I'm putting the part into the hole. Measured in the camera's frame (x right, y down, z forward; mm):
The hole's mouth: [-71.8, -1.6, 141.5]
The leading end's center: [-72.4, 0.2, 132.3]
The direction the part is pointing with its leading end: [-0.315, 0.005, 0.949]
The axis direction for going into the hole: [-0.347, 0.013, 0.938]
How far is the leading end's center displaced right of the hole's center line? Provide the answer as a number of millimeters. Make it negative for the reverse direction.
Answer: -3.8

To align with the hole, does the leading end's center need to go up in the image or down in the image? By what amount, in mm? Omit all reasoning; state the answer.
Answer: 1.9 mm up

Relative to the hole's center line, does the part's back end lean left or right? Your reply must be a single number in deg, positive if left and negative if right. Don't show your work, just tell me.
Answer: 2

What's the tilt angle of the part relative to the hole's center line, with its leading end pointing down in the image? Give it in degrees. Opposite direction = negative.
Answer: 0
